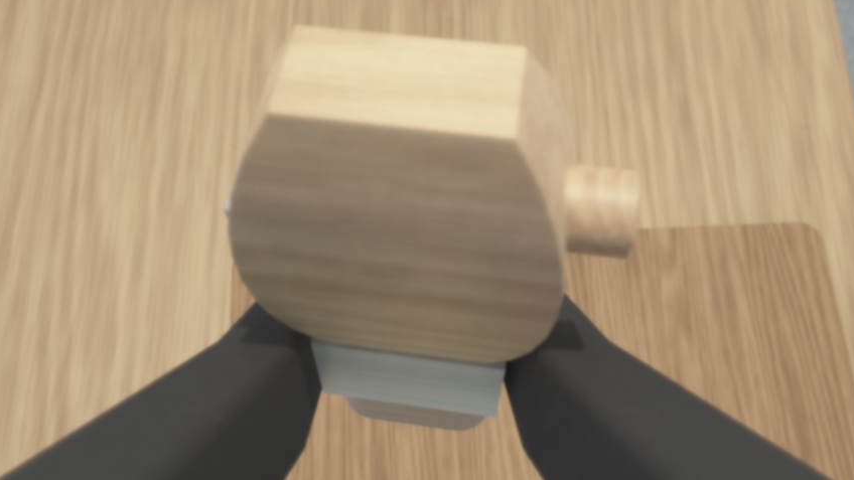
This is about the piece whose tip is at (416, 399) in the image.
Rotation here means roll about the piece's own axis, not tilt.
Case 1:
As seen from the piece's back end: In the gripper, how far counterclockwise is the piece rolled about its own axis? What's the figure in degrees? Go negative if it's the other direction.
-9
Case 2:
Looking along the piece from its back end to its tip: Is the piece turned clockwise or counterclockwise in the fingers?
Clockwise
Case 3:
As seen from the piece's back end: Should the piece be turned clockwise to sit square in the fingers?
No
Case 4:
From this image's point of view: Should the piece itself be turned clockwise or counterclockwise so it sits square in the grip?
Counterclockwise
